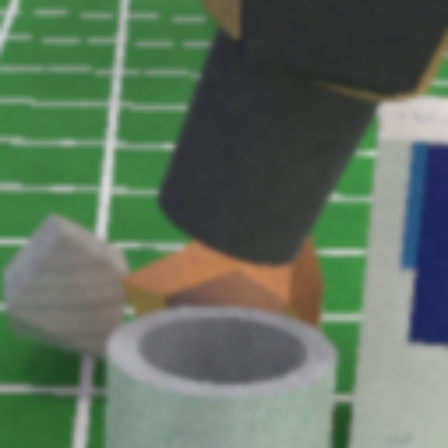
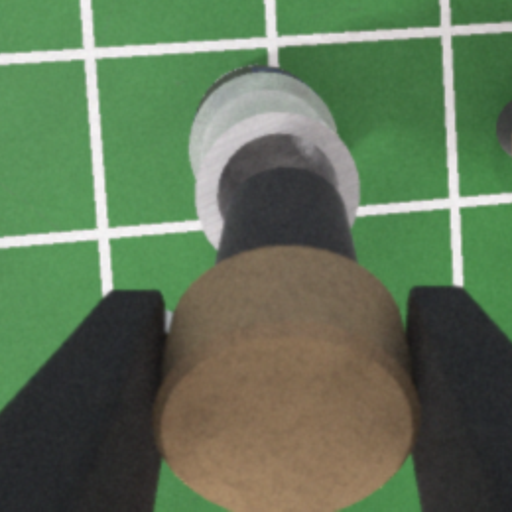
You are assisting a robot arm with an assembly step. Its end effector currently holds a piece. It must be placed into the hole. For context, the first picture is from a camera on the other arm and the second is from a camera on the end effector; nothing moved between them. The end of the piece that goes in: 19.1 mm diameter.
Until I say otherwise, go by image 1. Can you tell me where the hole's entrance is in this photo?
(222, 349)

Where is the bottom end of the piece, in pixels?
(228, 224)

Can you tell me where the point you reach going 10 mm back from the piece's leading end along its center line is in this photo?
(263, 145)

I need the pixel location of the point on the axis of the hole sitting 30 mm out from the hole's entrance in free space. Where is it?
(234, 92)

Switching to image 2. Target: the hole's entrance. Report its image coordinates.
(278, 194)

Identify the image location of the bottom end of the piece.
(286, 219)

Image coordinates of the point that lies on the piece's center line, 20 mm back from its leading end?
(286, 320)

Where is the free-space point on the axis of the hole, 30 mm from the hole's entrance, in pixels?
(296, 252)

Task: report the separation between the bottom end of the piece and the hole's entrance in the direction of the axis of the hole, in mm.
15.1

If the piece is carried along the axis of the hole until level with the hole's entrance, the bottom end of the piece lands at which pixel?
(278, 194)

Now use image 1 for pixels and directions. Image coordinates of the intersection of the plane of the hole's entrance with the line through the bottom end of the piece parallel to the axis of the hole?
(222, 349)

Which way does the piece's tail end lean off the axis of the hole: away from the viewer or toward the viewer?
Toward

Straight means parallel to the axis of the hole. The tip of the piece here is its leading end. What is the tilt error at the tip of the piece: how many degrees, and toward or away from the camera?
5° away from the camera

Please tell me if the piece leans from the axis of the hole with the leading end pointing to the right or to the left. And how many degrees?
20° left

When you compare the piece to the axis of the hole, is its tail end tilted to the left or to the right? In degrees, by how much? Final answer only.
20° right

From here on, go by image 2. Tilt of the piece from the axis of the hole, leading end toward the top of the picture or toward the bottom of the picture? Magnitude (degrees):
20° up

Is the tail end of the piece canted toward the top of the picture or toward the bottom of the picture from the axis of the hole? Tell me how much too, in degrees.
20° down
